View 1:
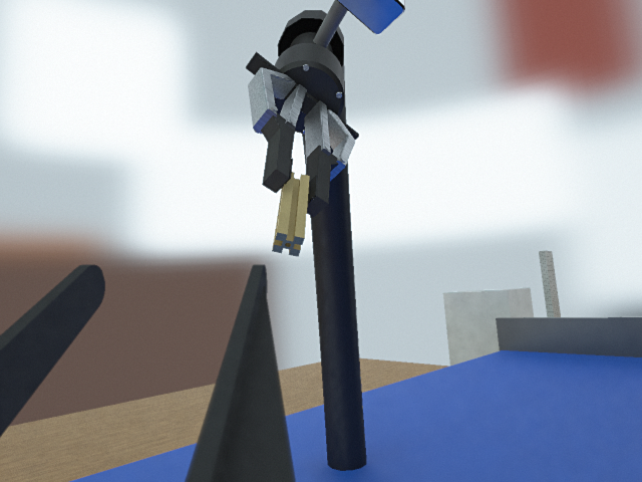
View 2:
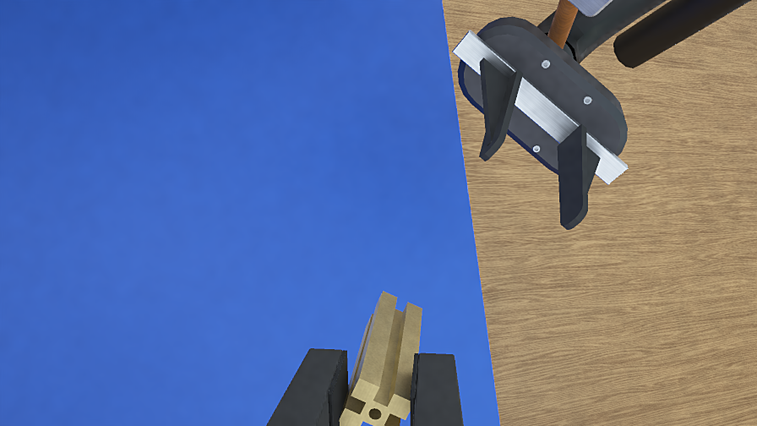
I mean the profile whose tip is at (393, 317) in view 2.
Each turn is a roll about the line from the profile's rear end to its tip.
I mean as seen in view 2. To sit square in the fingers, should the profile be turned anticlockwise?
Yes
